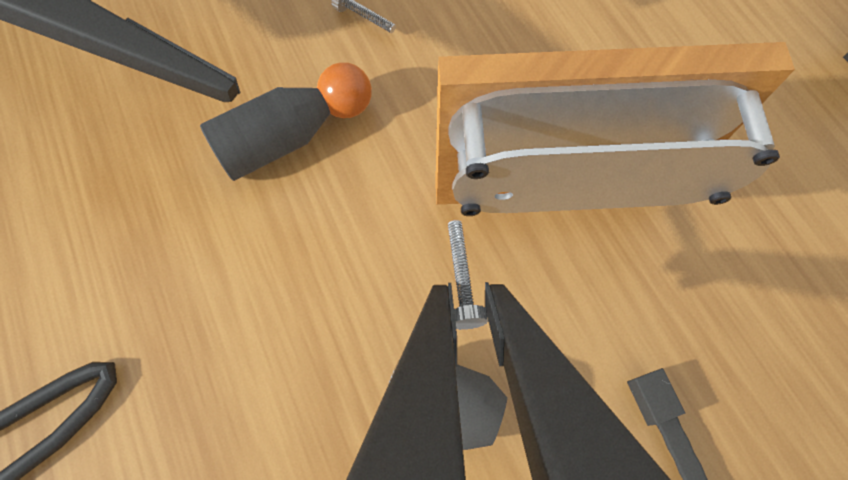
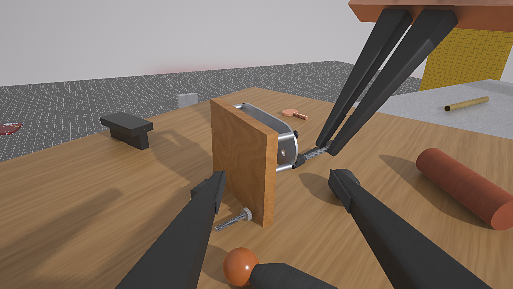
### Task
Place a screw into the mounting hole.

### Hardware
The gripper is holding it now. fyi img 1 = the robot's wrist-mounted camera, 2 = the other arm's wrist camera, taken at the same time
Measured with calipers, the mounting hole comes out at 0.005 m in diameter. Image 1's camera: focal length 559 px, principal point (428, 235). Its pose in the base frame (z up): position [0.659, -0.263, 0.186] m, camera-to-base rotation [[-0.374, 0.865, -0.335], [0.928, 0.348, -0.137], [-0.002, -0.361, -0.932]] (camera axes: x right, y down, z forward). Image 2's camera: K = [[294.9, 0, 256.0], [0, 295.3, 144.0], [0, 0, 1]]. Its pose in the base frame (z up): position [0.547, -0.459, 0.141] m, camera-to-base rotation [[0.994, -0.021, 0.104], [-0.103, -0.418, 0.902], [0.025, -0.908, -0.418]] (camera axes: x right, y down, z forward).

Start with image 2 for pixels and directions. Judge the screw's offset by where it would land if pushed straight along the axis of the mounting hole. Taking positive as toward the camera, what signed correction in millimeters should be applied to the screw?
-12 mm
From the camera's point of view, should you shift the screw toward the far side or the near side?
The far side
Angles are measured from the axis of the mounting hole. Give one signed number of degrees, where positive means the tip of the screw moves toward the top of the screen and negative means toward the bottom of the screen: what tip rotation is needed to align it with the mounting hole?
5.8
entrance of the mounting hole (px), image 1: (503, 195)
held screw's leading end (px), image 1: (454, 223)
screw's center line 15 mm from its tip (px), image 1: (462, 274)
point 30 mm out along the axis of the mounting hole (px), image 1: (515, 301)
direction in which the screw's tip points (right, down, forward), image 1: [-0.11, -0.89, 0.44]
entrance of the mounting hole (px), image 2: (284, 151)
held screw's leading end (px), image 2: (305, 157)
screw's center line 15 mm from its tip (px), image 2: (320, 151)
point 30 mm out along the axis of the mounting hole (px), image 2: (316, 143)
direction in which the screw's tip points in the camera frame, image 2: [-0.83, 0.29, -0.48]
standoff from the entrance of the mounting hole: 7 mm
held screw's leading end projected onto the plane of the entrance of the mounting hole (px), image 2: (296, 160)
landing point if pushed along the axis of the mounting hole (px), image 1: (453, 198)
